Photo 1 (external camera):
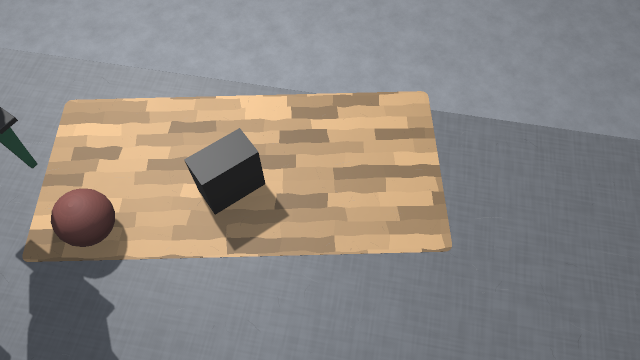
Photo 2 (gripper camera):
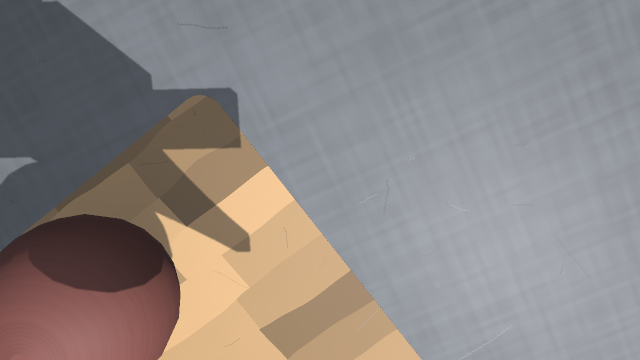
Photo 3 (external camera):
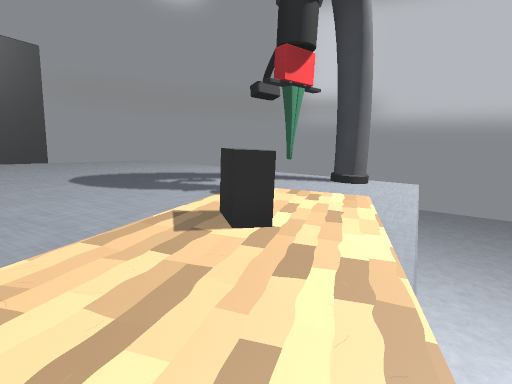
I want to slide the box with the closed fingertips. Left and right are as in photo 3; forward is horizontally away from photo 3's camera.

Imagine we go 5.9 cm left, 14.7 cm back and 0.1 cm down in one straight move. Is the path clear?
Yes.
